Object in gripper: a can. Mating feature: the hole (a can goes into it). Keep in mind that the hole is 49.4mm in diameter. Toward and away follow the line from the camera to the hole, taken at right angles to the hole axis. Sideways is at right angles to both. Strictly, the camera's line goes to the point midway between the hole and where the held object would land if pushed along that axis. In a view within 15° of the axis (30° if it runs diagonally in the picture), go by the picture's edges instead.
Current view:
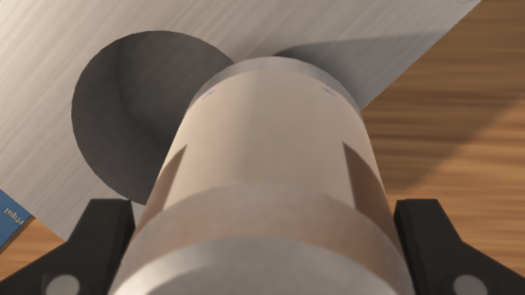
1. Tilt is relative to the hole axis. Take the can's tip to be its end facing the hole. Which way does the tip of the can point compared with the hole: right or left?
Left
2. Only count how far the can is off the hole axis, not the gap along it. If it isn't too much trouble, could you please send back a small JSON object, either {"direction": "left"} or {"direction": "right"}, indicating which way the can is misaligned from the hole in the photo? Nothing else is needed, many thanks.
{"direction": "right"}
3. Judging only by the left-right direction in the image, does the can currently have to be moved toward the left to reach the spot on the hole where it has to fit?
Yes
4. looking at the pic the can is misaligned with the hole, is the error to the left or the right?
to the right
